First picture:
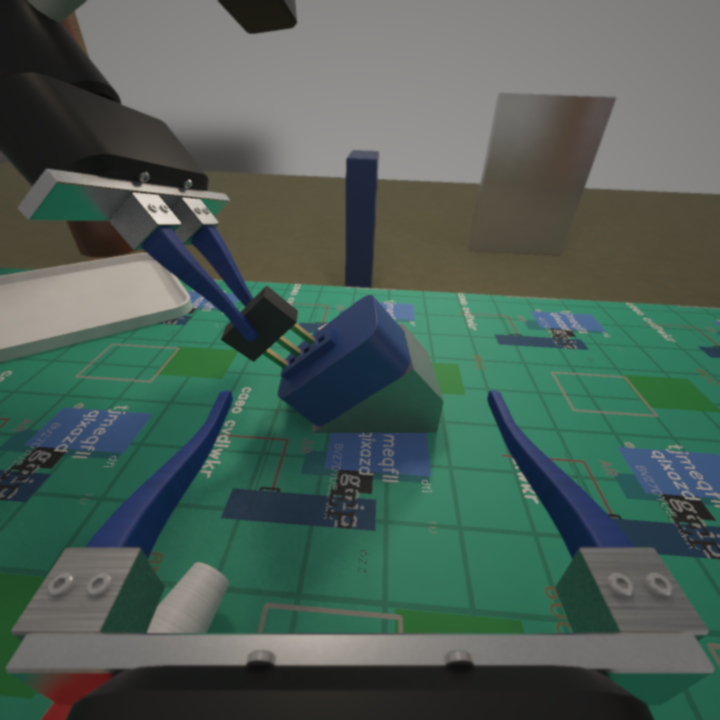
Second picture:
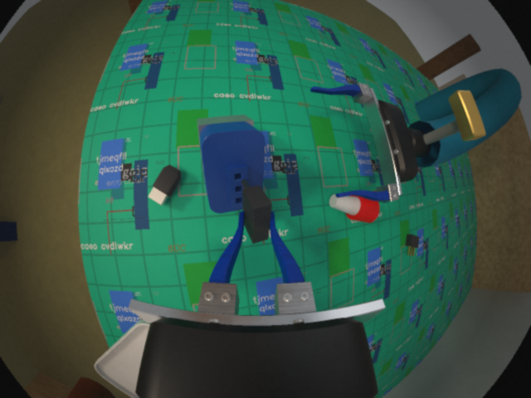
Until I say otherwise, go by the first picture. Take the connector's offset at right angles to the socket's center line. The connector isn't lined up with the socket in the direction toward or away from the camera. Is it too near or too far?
Too near

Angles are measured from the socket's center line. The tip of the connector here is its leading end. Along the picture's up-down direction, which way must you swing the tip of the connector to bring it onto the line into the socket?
Downward

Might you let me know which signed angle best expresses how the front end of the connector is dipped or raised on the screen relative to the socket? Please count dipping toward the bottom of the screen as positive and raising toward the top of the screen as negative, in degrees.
-5°

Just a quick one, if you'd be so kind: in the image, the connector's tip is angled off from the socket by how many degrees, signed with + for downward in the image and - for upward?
-5°

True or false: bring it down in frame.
False

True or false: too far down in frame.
True

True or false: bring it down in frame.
False
